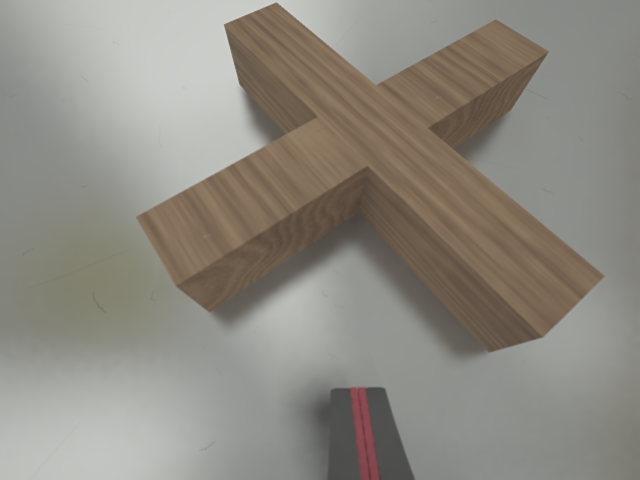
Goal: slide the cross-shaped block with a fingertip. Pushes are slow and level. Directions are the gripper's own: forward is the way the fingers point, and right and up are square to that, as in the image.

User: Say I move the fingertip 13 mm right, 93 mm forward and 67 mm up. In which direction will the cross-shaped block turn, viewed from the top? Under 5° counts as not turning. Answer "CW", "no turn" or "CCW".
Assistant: no turn
